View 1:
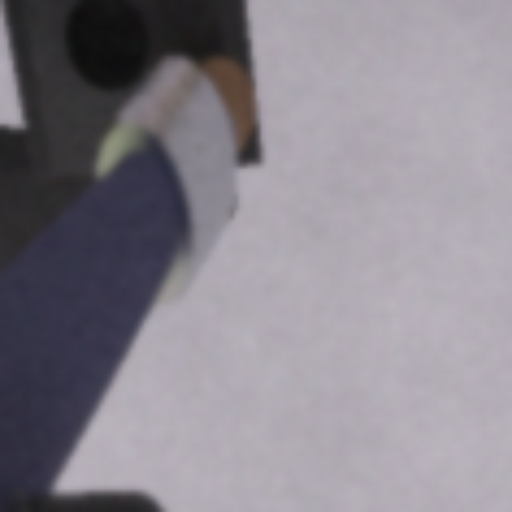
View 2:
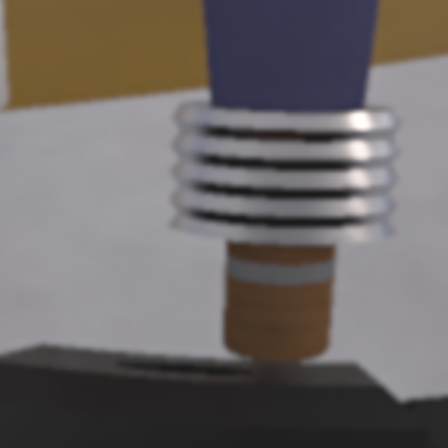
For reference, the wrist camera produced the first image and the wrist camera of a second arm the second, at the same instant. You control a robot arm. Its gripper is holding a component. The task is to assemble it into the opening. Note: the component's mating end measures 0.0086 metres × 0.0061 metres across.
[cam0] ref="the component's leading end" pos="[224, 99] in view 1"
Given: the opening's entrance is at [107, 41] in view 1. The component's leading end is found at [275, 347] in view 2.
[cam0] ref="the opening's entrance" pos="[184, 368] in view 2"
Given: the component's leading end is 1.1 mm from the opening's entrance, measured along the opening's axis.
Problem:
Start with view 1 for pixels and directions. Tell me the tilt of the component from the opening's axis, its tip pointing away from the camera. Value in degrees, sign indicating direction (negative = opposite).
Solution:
-3
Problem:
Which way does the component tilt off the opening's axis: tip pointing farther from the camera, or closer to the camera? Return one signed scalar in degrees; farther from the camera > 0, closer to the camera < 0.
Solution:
-3
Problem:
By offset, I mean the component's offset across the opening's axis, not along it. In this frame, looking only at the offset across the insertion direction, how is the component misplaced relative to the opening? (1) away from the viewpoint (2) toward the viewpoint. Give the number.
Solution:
1
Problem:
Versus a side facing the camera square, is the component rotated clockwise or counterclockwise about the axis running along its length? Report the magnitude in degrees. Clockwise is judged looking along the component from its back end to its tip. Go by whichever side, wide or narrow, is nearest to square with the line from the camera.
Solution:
Counterclockwise, 35 deg
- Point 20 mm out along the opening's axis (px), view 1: [88, 150]
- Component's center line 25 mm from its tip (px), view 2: [289, 35]
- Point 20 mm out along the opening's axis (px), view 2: [200, 90]
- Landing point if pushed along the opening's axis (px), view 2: [274, 361]
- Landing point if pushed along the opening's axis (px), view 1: [224, 94]
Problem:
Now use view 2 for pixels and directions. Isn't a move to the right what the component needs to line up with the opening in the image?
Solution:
No
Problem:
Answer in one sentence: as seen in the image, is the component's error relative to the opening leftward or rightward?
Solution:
Its error is rightward.
